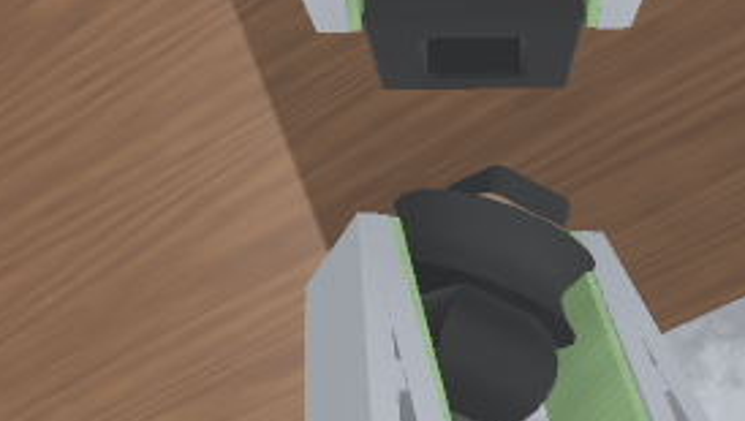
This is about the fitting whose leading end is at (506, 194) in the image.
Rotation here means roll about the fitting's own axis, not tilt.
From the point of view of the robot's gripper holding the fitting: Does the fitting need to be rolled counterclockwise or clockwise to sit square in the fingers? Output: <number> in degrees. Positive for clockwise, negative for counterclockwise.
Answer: 6.6

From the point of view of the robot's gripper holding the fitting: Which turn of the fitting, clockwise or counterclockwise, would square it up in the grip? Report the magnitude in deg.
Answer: Clockwise, 6.6°
